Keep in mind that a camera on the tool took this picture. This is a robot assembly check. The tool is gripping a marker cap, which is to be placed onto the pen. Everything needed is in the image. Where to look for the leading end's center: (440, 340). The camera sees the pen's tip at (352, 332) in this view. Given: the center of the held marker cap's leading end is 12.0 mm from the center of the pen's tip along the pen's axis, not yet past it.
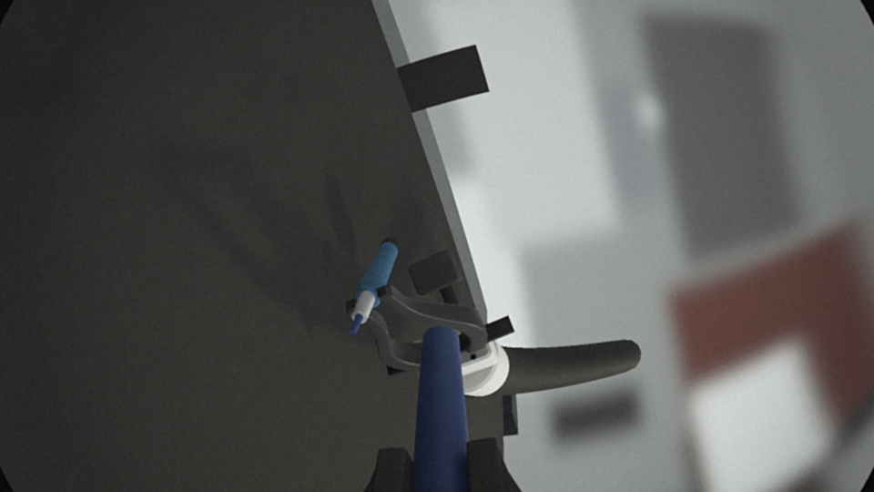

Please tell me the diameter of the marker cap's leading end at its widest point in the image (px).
37
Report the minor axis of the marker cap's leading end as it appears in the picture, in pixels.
29
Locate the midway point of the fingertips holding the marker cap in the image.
(441, 459)
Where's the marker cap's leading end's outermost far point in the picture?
(435, 353)
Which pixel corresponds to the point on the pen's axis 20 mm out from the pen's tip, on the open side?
(338, 367)
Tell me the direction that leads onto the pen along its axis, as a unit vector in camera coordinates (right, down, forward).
[0.01, -0.33, 0.94]
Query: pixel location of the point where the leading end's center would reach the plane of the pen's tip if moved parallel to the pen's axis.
(440, 320)
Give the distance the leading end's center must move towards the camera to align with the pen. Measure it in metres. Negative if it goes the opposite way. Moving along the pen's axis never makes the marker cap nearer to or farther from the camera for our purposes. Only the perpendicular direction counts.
-0.0147
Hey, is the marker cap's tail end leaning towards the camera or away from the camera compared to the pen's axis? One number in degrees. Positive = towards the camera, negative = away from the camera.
+1
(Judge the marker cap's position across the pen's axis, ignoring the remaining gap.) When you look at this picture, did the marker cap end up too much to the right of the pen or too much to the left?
right
